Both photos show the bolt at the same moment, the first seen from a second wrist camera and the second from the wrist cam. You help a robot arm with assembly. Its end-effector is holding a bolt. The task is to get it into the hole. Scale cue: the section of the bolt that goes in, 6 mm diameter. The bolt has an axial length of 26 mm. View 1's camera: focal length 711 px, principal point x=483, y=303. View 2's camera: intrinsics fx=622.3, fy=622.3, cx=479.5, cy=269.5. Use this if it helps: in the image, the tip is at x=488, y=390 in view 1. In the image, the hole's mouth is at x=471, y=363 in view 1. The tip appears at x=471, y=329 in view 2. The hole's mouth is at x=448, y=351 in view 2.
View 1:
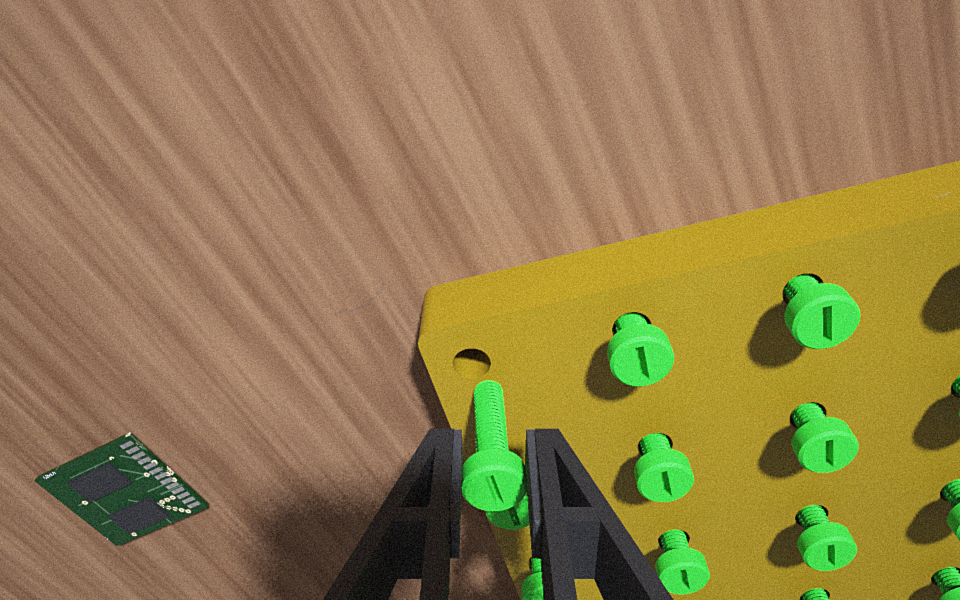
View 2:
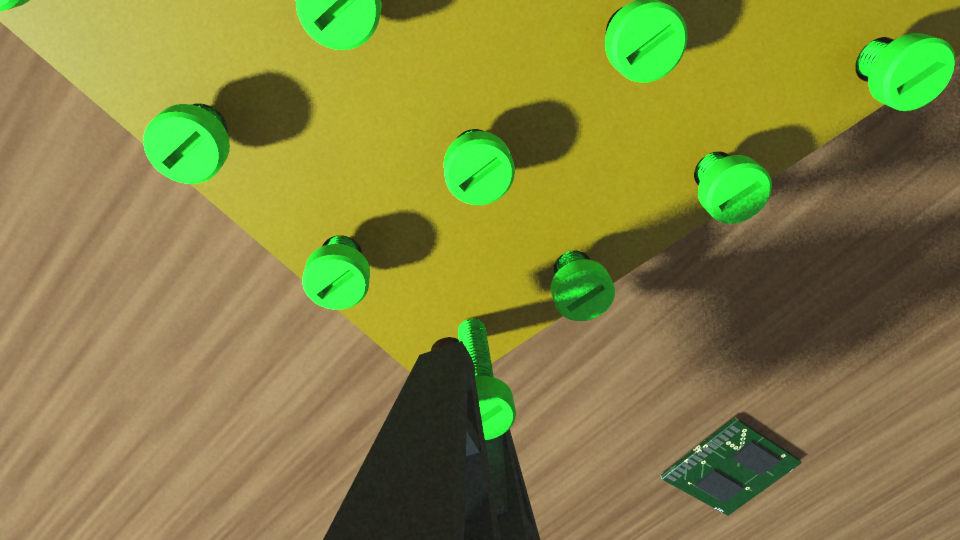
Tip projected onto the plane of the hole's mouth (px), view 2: x=471, y=328
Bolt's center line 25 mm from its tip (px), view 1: x=494, y=484
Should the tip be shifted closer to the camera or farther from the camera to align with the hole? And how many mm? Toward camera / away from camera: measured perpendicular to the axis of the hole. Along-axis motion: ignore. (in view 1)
Closer, 6.7 mm
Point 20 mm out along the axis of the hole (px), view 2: x=454, y=419
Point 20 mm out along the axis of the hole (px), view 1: x=470, y=434
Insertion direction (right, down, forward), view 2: [-0.10, -0.52, 0.85]
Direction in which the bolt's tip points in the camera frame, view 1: [-0.04, -0.55, 0.84]
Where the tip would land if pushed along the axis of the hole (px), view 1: x=488, y=390
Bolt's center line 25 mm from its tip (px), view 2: x=482, y=412
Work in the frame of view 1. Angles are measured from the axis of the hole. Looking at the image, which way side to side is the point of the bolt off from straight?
Left
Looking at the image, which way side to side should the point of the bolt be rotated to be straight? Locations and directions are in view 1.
Right
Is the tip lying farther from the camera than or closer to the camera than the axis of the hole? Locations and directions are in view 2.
Closer
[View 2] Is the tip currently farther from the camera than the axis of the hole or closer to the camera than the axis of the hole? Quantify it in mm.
Closer, 5.2 mm
